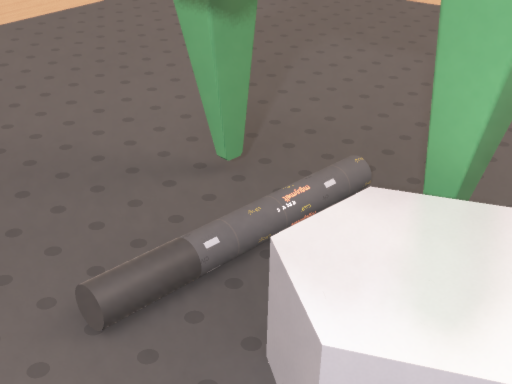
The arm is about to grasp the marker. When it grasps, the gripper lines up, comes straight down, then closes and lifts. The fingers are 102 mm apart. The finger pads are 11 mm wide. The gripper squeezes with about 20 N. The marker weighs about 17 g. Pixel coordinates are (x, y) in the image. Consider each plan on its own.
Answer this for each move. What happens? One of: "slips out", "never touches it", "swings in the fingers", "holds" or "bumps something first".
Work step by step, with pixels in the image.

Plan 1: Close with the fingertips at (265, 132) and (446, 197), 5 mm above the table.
Way in: clear.
Between the pads: nothing. They close 5 mm to the side of it.
Answer: never touches it

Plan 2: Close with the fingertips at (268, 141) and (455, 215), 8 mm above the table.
Way in: clear.
The fingers overlap it by 9 mm from their tips.
Width at the pads: 15 mm
Once gripped, the pads press on it head-on.
Weight: about 17 g
Center of mass: (245, 228), 68 mm horizontally from the middle of where it's gripped
The pads can hold that.
Answer: holds
